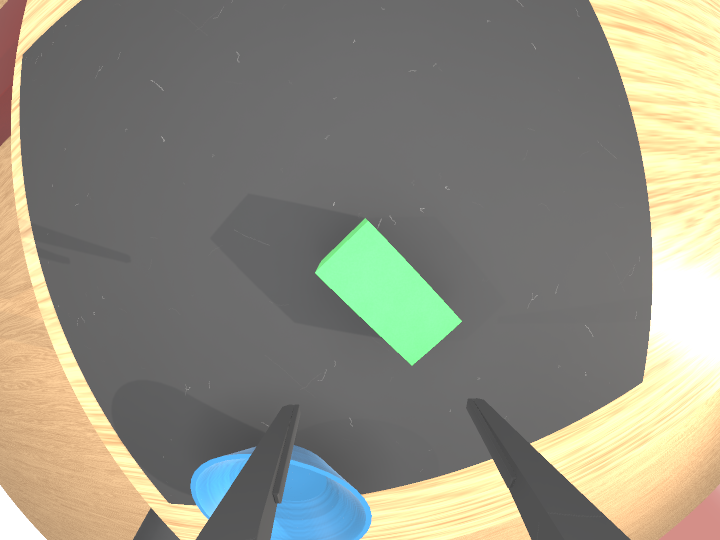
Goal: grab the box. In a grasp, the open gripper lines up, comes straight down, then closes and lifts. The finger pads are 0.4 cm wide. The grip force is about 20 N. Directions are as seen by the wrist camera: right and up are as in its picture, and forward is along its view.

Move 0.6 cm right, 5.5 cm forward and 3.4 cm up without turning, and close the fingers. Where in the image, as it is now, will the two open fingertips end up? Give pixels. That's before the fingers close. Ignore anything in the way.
(331, 290) and (444, 289)

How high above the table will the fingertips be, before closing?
1.6 cm

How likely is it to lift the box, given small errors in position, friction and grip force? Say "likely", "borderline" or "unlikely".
likely
